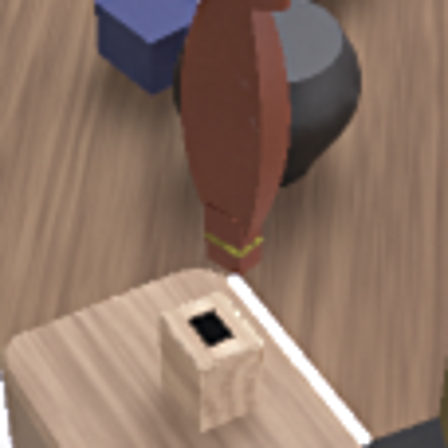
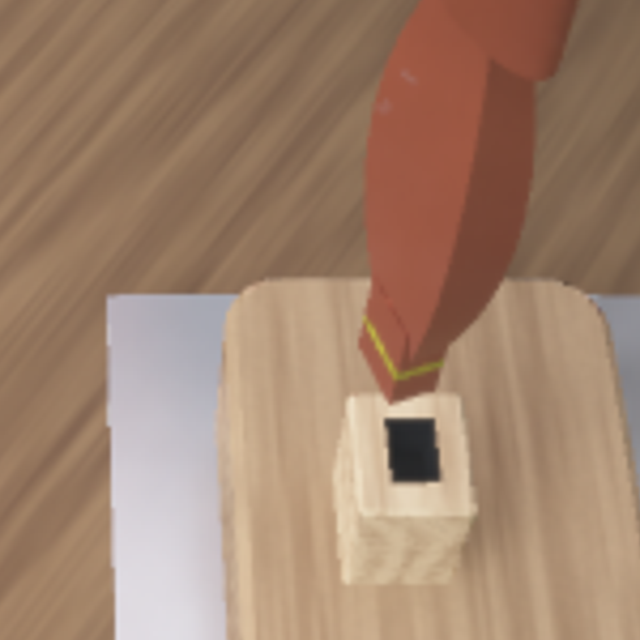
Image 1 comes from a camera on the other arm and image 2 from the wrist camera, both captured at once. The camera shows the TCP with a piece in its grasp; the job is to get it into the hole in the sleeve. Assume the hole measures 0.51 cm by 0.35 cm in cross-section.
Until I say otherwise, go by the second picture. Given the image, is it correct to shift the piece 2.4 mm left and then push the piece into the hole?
Not yet. That move goes the wrong way. Turn the piece 19° clockwise, as seen from its top. Move the piece 2.4 mm right. Then guide it straight in.
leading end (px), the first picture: x=233, y=260
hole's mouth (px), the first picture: x=210, y=328
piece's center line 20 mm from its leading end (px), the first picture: x=234, y=110
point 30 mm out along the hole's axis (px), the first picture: x=212, y=111
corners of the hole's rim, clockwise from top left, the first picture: x=185, y=319, x=213, y=308, x=236, y=337, x=208, y=348
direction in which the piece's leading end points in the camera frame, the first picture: [0.05, 0.62, 0.79]
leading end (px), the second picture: x=396, y=370
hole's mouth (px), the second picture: x=413, y=450
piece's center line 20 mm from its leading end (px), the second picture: x=445, y=173
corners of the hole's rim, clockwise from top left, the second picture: x=384, y=418, x=434, y=418, x=442, y=483, x=390, y=483
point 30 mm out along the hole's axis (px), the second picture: x=487, y=174
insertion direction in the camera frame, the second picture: [0.01, 0.40, 0.92]
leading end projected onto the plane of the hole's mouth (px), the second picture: x=377, y=445
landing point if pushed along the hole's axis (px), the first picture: x=231, y=322
